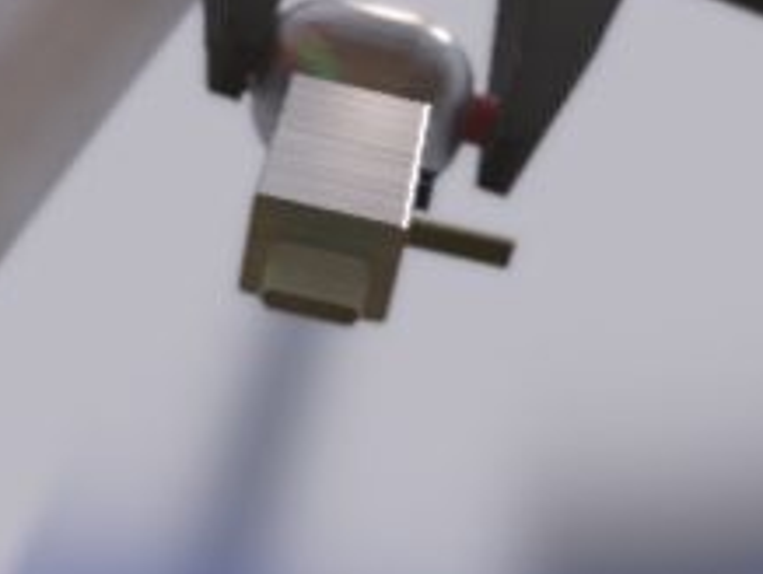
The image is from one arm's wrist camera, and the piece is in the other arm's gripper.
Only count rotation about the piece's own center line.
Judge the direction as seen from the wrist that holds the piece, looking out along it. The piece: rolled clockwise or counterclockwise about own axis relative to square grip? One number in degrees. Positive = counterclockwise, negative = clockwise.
-7.1
